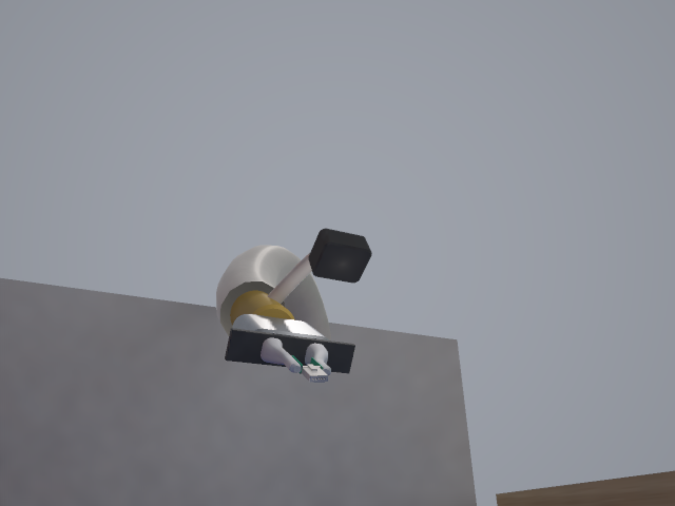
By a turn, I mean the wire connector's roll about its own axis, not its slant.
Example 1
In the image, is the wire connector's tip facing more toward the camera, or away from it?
Toward

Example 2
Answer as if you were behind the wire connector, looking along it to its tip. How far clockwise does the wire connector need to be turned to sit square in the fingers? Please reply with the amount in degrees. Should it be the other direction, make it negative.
-7
